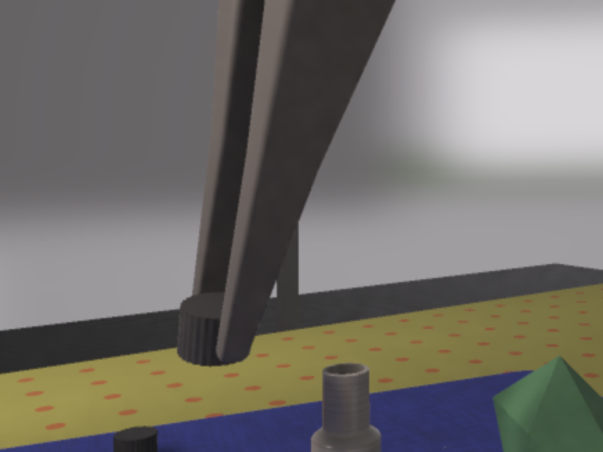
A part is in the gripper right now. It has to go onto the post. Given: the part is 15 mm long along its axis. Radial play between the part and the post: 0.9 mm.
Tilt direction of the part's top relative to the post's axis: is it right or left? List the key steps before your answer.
Leading end at (214, 350)
10 mm back along its center line: (216, 319)
If it were straight, that would be at (214, 317)
The difference has a component of 2.8 px right
At about 3.41 px/mm, that's 2.8 / 3.41 = 0.8 mm
Its top leans asin(0.8 / 10) = 5° that way, so its leading end points left
Final answer: right
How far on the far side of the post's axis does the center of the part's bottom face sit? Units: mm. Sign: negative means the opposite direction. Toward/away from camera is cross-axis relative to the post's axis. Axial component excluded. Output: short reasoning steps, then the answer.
Leading end at (214, 350), post at (345, 369)
Gap along the axis ≈ 12.8 mm
Pushed straight on, it lands at (214, 393)
Its miss has a component of 14.9 px toward the camera
Scale that way ≈ 0.86 px/mm
Offset = 14.9 / 0.86 = 17.3 mm
Final answer: -17.3
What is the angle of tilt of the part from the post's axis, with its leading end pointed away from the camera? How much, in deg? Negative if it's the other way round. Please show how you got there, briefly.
Leading end at (214, 350)
10 mm back along its center line: (216, 319)
If it were straight, that would be at (214, 317)
The difference has a component of 1.4 px toward the camera
At about 0.71 px/mm, that's 1.4 / 0.71 = 2.0 mm
Its top leans asin(2.0 / 10) = 12° that way, so its leading end points away from the camera
Final answer: 12
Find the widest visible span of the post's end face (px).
47 px
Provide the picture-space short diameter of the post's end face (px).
12 px
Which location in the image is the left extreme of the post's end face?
(322, 370)
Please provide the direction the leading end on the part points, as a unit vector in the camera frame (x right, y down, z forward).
[-0.11, 0.98, 0.14]
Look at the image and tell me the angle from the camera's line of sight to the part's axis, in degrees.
65°
